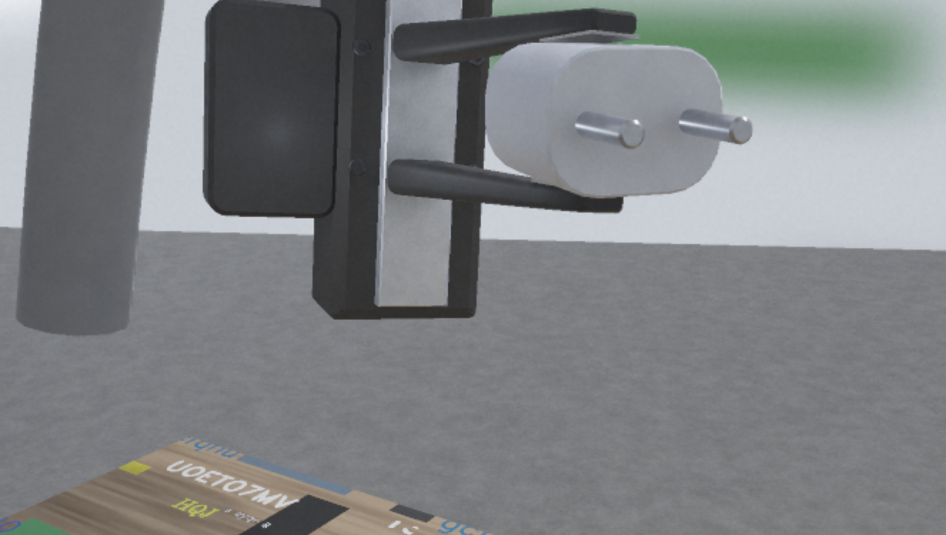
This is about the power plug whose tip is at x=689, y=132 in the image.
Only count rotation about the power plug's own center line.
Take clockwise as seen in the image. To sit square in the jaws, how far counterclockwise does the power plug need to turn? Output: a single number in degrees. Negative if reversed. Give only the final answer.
-5
